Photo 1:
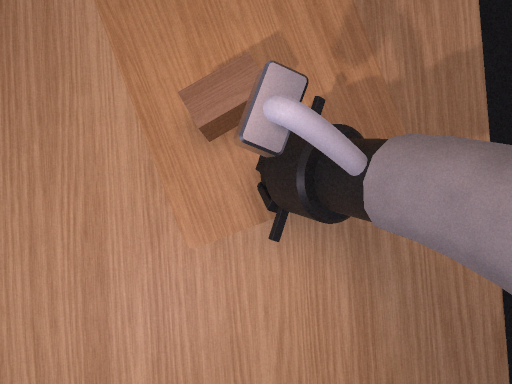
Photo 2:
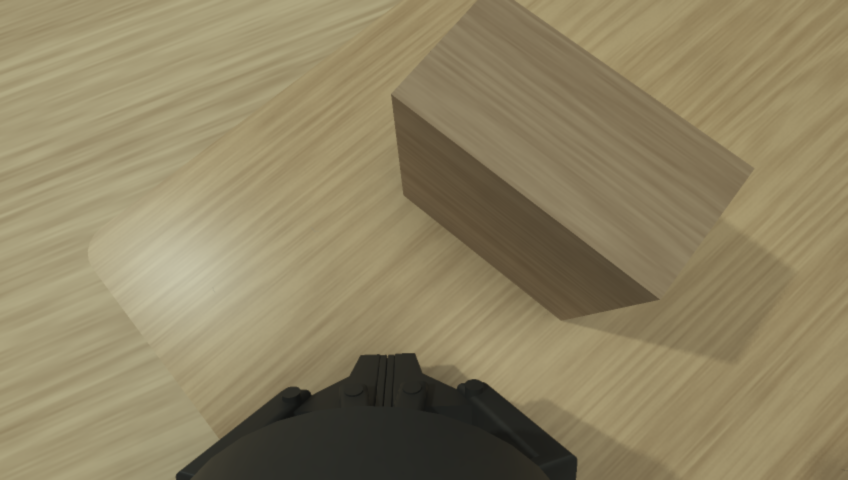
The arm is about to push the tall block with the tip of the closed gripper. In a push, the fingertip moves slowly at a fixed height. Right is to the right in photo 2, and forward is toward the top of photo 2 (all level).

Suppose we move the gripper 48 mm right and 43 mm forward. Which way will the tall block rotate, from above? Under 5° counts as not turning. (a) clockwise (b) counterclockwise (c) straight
b
